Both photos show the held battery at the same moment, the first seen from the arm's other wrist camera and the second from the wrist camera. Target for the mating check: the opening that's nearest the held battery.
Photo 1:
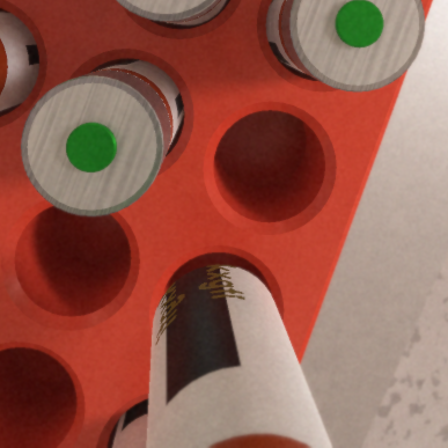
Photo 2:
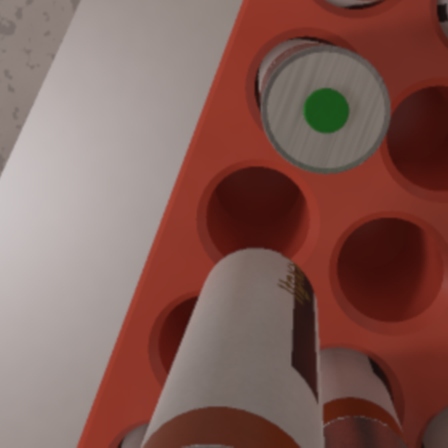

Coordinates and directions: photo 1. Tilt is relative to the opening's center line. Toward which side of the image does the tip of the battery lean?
Left

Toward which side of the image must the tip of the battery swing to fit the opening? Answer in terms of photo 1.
Right

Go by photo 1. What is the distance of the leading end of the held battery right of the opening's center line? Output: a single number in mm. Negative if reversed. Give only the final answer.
-0.2

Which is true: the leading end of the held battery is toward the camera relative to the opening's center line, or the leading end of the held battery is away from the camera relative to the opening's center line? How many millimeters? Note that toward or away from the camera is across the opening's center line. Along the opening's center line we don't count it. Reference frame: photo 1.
toward, 7.8 mm

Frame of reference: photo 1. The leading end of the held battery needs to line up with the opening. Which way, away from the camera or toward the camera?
away

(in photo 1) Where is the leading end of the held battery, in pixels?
[216, 326]

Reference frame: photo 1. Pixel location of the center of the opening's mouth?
[217, 312]

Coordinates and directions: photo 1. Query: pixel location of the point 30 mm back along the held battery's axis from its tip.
[233, 430]

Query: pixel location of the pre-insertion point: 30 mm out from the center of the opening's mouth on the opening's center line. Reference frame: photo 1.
[216, 389]

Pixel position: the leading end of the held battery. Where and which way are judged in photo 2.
[258, 305]

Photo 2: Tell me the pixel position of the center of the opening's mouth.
[257, 220]

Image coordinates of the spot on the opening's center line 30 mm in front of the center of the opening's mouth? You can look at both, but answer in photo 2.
[258, 272]

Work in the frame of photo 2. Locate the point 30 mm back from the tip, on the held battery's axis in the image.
[242, 401]

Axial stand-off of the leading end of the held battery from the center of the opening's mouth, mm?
25.0 mm

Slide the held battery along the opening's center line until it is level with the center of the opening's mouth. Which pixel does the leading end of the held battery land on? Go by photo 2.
[258, 256]

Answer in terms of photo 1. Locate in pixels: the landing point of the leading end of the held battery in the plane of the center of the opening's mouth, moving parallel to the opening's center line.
[216, 273]

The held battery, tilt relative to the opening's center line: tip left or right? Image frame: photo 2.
right

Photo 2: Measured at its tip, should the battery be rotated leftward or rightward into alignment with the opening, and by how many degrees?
Leftward, 4°
